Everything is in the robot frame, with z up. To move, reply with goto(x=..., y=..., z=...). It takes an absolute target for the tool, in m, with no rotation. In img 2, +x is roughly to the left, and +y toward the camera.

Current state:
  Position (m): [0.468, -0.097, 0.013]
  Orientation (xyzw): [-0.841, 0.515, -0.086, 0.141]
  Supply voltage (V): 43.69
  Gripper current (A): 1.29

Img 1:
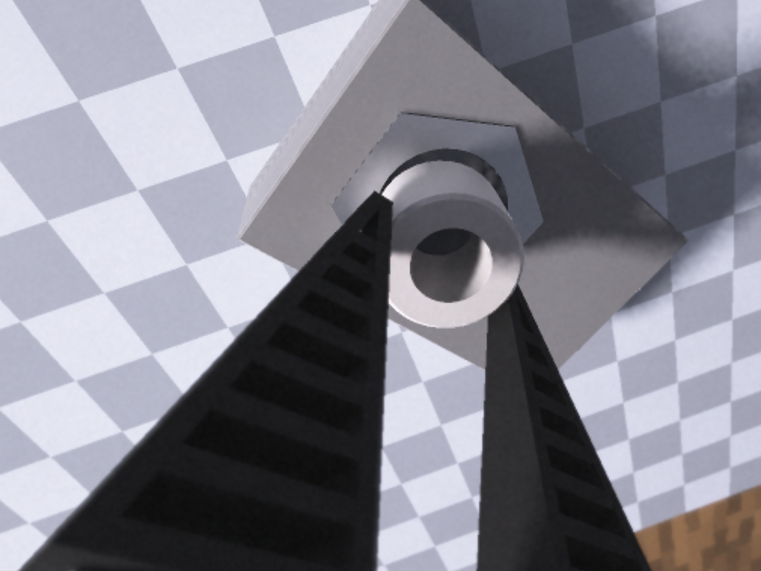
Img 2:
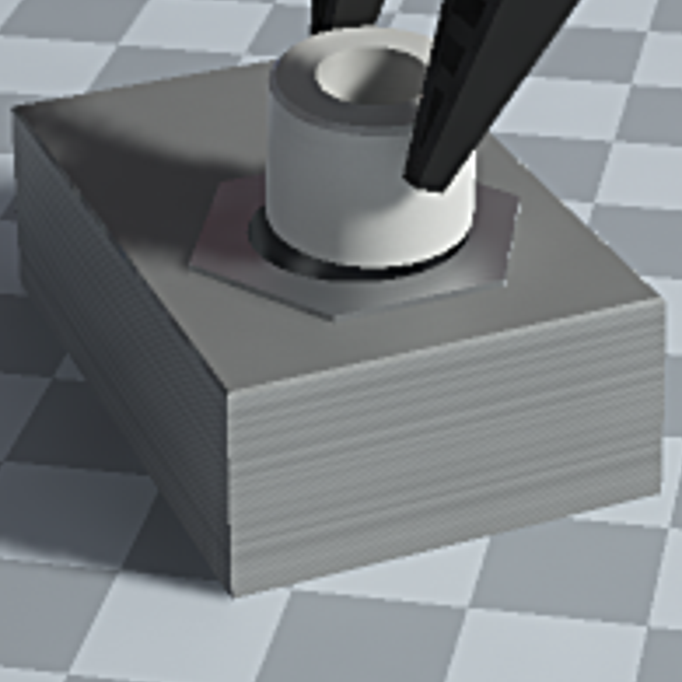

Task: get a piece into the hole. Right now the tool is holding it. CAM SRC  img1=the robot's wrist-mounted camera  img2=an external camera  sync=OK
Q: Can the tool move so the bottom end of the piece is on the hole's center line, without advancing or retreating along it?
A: goto(x=0.470, y=-0.097, z=0.013)
